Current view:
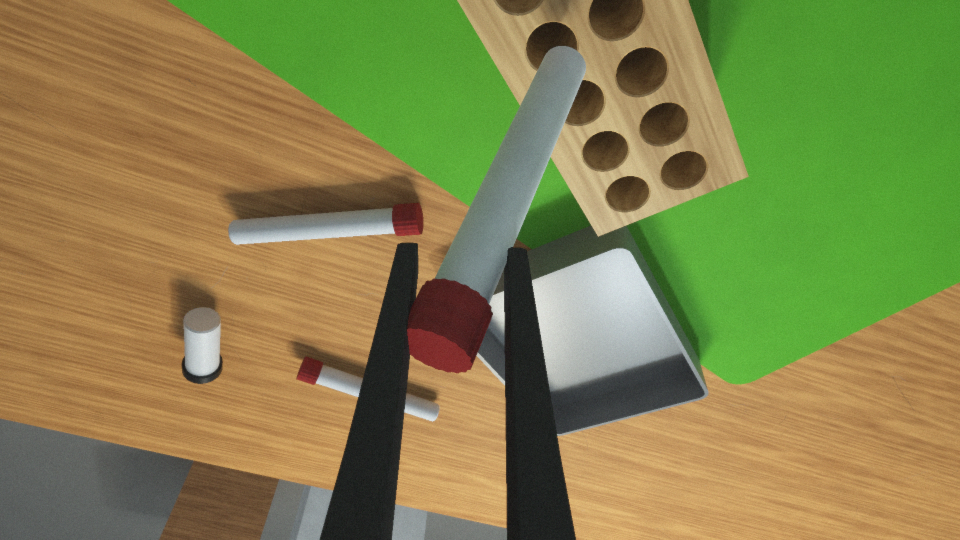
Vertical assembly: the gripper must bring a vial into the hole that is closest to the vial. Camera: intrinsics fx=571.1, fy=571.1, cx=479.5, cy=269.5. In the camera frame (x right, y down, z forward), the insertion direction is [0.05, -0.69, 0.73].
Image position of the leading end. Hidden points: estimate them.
[565, 64]

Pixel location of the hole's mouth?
[551, 48]

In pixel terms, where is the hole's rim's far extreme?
[554, 72]

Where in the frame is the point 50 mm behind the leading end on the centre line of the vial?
[518, 166]

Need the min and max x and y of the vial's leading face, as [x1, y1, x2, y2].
[546, 46, 584, 81]

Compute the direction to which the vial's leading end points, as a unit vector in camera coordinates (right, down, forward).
[0.34, -0.77, 0.54]

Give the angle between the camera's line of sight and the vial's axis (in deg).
36 deg

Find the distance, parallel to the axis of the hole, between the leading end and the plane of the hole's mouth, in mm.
12.7 mm

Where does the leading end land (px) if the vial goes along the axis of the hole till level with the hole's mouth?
[562, 48]

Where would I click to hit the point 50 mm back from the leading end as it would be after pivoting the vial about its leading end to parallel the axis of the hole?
[576, 145]

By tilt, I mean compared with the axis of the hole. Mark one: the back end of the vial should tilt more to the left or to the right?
right

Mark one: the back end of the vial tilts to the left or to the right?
left

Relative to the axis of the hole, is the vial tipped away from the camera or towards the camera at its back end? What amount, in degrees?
Away, 7 deg

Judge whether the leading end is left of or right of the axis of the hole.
Right
